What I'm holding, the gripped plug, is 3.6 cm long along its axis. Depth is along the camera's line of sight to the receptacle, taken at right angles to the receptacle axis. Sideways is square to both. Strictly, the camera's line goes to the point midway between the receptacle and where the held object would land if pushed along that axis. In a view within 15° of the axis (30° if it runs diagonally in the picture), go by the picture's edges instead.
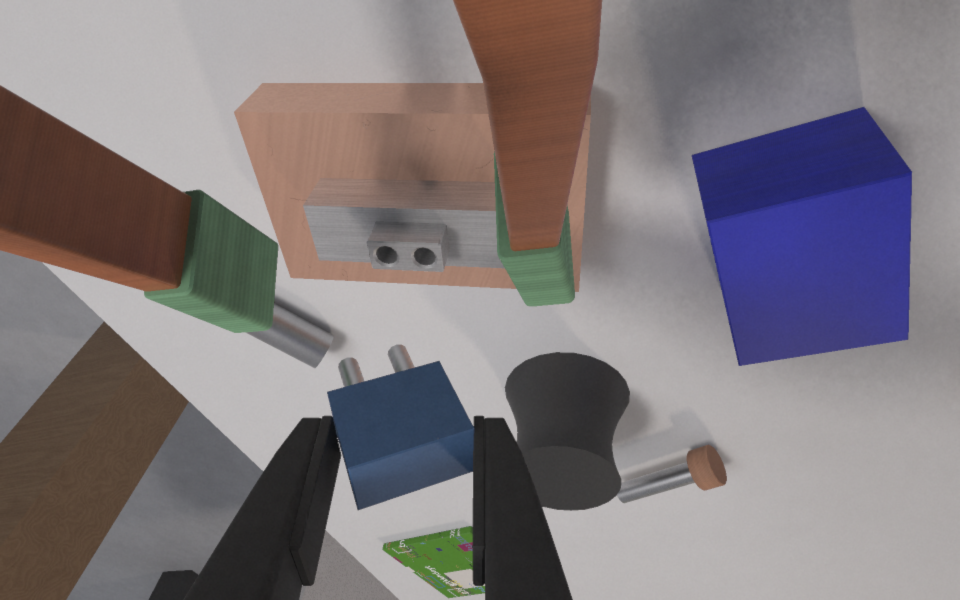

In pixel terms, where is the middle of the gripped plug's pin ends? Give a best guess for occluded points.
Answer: (372,358)
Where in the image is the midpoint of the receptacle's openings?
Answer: (405,257)
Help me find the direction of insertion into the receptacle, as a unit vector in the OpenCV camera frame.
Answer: [0.14, -0.67, 0.73]
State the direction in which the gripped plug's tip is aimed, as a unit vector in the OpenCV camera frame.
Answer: [-0.37, -0.54, 0.75]
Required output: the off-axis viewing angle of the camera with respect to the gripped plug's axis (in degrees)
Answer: 41
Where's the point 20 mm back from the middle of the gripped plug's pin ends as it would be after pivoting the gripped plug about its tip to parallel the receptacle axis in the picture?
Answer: (348,426)
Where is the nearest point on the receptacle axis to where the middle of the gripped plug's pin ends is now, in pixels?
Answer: (360,377)
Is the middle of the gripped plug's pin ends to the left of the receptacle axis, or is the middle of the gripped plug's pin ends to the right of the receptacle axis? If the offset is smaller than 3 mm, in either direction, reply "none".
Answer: none
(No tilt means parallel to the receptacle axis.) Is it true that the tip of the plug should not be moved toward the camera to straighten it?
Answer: No
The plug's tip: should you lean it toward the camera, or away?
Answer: toward
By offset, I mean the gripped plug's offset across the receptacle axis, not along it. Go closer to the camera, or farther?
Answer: Farther.
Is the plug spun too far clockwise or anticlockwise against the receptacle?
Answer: clockwise
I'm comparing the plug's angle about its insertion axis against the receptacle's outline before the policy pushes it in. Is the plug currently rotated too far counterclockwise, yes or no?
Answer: No.
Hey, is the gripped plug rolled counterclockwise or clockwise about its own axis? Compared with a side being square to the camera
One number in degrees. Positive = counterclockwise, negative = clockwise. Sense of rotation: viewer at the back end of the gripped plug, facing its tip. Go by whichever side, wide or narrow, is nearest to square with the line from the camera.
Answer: -9
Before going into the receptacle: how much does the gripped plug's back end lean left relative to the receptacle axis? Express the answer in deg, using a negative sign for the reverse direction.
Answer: -25
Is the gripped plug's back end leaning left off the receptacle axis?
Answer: No
